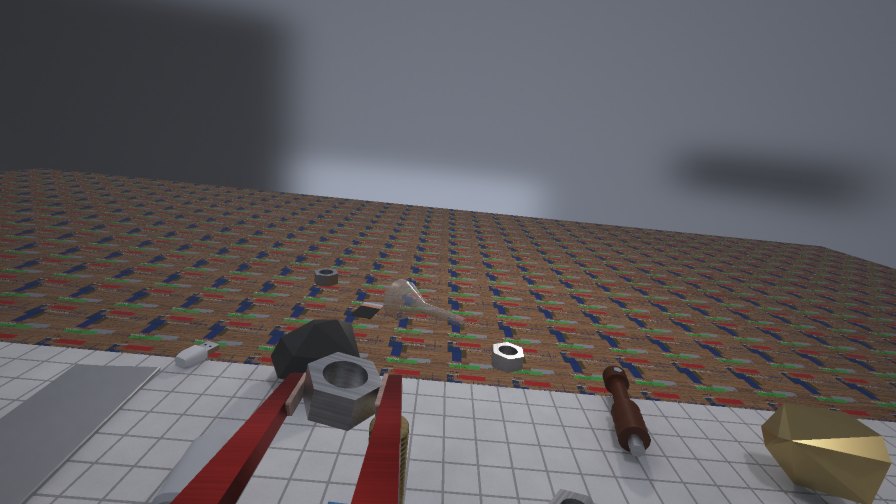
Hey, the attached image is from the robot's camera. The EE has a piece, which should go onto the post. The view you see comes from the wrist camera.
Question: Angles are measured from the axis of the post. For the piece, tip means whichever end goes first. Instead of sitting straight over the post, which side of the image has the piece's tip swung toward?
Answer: Left

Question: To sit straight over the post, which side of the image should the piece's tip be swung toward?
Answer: Right

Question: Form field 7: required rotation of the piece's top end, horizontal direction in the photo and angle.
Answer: Left, 9°

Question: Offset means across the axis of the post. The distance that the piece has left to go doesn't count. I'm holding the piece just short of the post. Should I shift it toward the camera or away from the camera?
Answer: I should shift it toward the camera.

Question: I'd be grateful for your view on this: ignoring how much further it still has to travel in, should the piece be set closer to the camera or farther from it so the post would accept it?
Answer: closer

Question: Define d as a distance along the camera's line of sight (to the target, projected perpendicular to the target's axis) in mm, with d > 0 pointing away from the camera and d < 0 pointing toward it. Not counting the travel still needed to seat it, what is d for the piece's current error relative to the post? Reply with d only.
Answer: 4

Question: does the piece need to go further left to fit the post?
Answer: no

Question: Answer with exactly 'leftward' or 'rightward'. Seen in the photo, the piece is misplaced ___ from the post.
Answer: leftward

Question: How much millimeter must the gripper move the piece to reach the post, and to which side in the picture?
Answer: 20 mm to the right
